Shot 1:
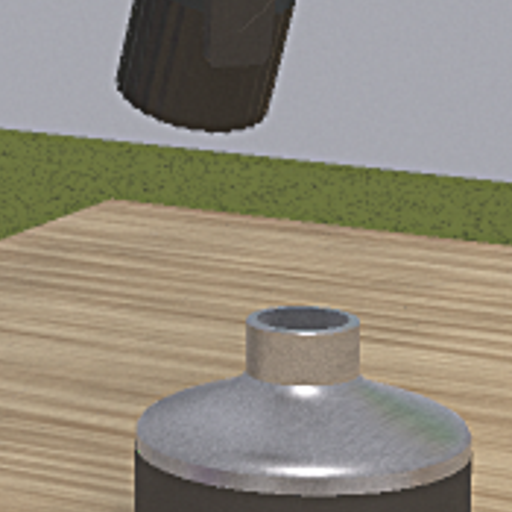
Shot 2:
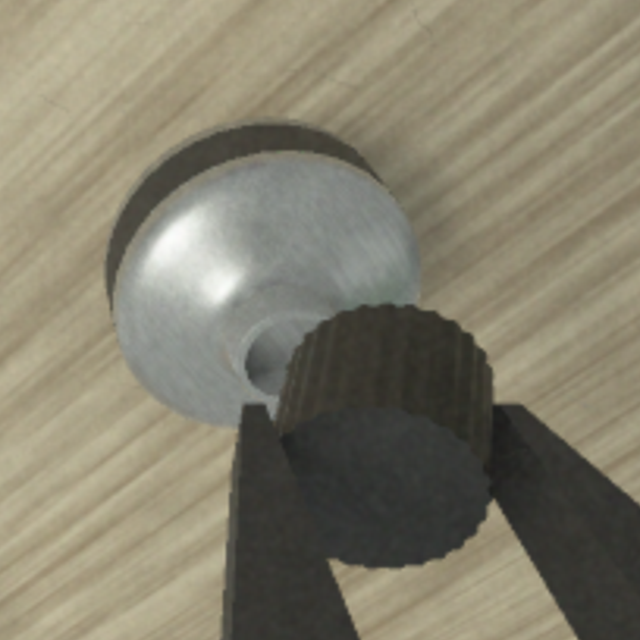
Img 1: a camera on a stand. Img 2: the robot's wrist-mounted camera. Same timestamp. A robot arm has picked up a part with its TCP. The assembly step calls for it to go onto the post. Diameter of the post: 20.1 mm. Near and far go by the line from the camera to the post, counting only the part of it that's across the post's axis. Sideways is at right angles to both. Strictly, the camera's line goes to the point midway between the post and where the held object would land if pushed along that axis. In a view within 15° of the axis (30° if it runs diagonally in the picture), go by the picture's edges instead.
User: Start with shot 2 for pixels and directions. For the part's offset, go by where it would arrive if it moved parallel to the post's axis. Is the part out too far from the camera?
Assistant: No
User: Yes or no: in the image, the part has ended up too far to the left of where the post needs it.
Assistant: No
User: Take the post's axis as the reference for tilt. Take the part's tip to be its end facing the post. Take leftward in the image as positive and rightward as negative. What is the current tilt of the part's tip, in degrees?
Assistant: -20°
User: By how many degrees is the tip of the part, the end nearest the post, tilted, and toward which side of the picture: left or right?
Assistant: 20° to the right
